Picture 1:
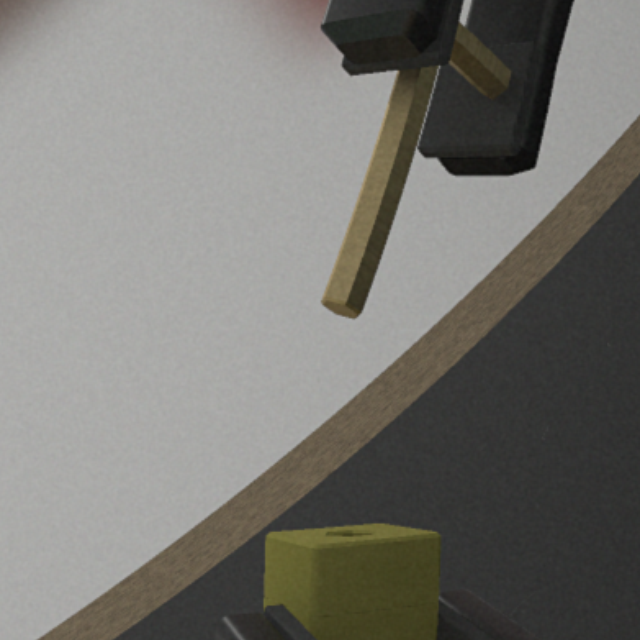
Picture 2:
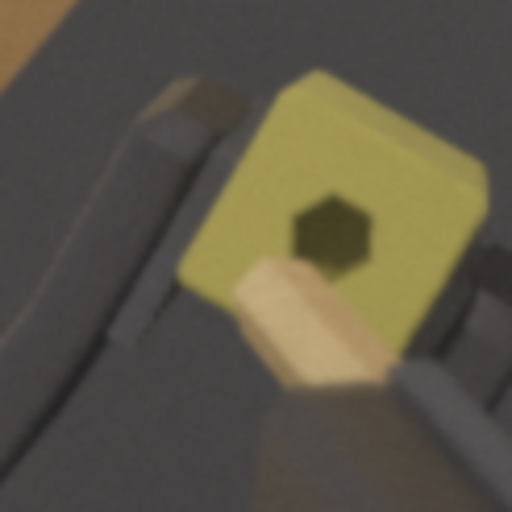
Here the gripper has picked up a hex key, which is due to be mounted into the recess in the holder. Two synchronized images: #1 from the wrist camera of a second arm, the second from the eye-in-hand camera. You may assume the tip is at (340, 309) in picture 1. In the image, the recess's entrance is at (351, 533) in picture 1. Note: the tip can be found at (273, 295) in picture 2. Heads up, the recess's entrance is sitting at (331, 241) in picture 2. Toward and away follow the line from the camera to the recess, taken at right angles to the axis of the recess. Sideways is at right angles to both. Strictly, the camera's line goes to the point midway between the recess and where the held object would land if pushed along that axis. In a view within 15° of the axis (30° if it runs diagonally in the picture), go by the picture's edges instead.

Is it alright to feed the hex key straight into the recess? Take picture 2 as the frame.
Not yet. Swing the hex key's tail end 22° left and 14° up in the image, pivoting on its tip. Roll it 16° clockwise, as seen from its tail end. Shift the hex key 1.8 mm right. Then slide it straight in.
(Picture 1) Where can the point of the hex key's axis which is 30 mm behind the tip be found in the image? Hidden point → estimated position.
(415, 78)
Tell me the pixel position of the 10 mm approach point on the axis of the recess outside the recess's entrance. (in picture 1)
(351, 440)
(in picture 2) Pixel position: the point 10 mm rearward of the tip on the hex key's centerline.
(331, 363)
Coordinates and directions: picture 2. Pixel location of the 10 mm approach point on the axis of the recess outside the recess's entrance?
(321, 259)
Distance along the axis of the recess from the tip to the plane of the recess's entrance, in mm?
23.9 mm
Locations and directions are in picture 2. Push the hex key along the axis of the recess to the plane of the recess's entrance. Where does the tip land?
(304, 246)
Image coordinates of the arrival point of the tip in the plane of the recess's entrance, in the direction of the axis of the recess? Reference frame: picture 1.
(344, 534)
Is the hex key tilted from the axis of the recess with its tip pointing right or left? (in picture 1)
left
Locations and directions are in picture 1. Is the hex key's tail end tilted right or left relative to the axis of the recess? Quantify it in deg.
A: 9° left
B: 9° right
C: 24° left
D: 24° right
D
